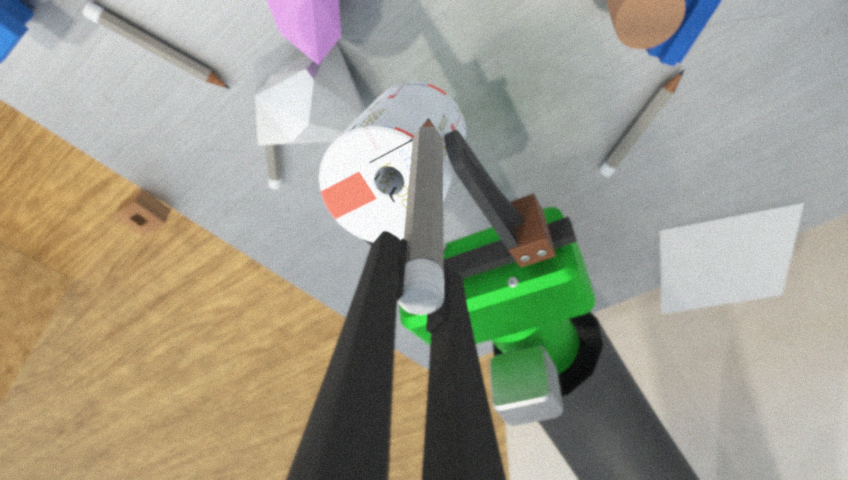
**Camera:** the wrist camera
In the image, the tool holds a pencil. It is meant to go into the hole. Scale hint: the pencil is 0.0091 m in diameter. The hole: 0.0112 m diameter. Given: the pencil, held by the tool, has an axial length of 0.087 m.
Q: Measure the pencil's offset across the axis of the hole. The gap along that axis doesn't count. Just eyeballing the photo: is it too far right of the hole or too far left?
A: It's too far right.
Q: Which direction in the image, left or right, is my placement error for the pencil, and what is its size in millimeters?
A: Right, 14 mm
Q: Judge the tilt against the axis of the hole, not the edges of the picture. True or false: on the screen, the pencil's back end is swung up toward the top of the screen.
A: False
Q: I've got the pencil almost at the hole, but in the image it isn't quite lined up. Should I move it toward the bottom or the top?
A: bottom
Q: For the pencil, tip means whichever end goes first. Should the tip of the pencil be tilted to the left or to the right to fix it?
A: The tip should be tilted to the right.
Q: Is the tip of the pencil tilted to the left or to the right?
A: The tip is tilted to the left.
